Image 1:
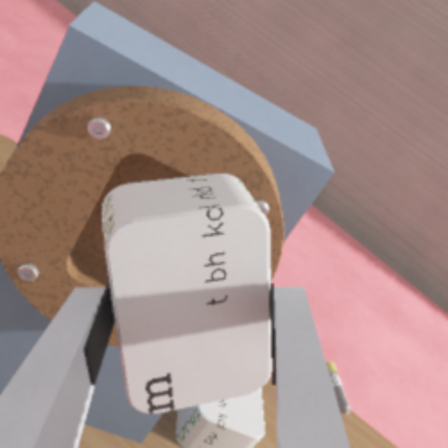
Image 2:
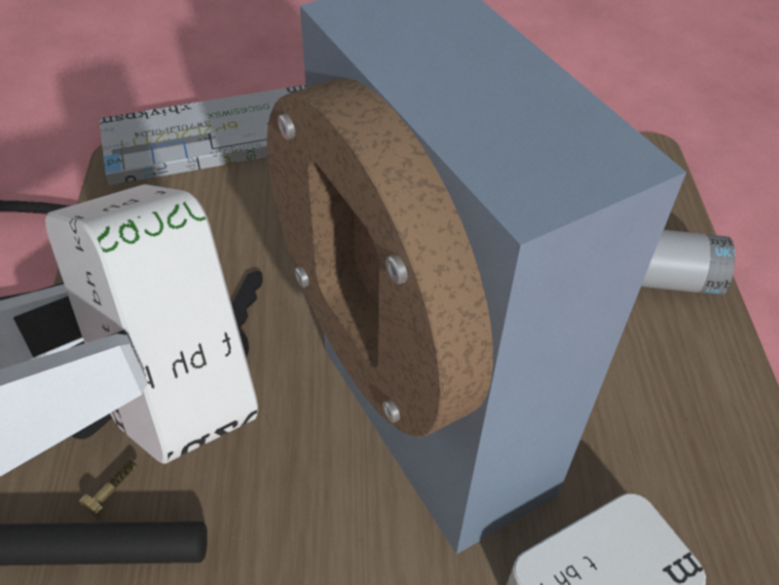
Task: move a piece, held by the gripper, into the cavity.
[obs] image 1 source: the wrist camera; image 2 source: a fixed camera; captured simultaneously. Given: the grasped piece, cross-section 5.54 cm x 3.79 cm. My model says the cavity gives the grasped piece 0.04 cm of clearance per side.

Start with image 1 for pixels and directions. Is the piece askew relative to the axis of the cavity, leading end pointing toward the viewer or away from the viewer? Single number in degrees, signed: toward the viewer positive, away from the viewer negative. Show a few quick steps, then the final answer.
Leading end at (181, 271)
20 mm back along its center line: (194, 309)
If it were straight, that would be at (178, 316)
The difference has a component of 7.7 px toward the viewer
At about 3.24 px/mm, that's 7.7 / 3.24 = 2.4 mm
Its back end leans asin(2.4 / 20) = 7° that way, so its leading end points away from the viewer
=> -7
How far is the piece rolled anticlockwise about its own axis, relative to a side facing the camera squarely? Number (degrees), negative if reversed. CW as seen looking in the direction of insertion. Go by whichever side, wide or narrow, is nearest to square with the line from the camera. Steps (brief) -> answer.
Across its leading end, its midline runs from (114, 281) to (245, 262)
Square to the camera, that would run from (117, 292) to (244, 251)
So it's rolled about 11° clockwise
=> -11
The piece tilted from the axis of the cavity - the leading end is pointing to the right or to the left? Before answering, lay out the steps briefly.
Leading end at (181, 271)
20 mm back along its center line: (194, 309)
If it were straight, that would be at (178, 316)
The difference has a component of 14.7 px to the right
At about 4.05 px/mm, that's 14.7 / 4.05 = 3.6 mm
Its back end leans asin(3.6 / 20) = 10° that way, so its leading end points to the left
=> Left
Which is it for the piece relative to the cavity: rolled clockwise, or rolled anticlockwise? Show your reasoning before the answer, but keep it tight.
Across its leading end, its midline runs from (114, 281) to (245, 262)
Matched to the cavity, that would run from (120, 248) to (237, 292)
So it's rolled about 32° anticlockwise
=> Anticlockwise
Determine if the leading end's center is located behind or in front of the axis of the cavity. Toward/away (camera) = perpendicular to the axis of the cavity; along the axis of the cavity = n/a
In front
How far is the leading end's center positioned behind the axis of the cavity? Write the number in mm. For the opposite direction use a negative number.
-15.6
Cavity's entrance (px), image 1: (143, 236)
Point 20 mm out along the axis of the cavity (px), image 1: (137, 268)
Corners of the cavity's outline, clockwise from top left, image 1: (127, 144), (232, 198), (158, 314), (59, 273)
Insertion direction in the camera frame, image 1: [-0.06, -0.50, 0.86]
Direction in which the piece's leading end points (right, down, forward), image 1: [-0.26, -0.41, 0.87]
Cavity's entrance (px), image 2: (343, 269)
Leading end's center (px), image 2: (198, 300)
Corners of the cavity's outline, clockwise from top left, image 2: (306, 149), (379, 244), (377, 377), (317, 288)
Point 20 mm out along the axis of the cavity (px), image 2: (277, 296)
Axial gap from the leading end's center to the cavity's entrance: 41.8 mm
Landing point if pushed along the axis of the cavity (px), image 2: (355, 237)
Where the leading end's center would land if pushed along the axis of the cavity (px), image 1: (187, 203)
